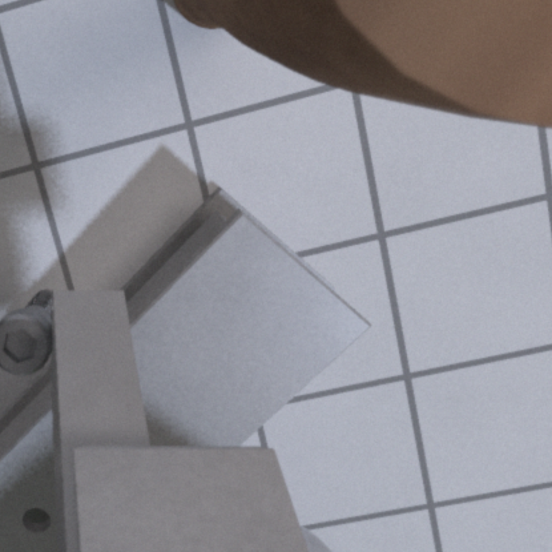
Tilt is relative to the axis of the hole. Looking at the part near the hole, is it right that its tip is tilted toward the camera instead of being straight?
No
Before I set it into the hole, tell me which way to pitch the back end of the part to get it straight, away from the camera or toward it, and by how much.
Away from the camera by 10°
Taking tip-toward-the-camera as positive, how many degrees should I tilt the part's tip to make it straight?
10 degrees
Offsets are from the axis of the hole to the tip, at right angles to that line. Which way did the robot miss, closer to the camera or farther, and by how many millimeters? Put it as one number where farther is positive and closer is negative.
-43 mm
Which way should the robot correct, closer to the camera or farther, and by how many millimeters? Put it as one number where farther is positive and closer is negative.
+43 mm
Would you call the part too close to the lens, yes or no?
Yes
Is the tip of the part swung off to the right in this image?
Yes.
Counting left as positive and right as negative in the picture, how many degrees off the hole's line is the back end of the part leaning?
4°
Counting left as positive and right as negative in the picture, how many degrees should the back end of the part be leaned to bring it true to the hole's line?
-4°
